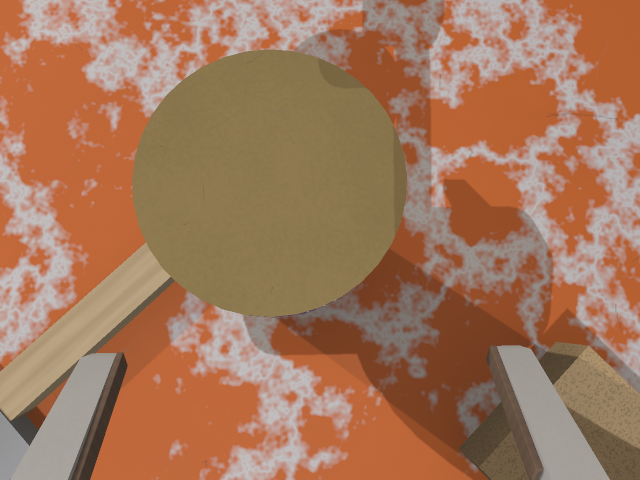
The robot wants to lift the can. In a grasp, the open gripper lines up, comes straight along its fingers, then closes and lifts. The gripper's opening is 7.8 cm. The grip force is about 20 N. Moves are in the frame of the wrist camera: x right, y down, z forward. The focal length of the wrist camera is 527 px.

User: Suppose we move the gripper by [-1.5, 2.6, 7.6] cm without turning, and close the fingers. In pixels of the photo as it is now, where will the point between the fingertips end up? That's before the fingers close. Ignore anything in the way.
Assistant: [270, 382]

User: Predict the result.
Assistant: The fingers miss it, and close on air.
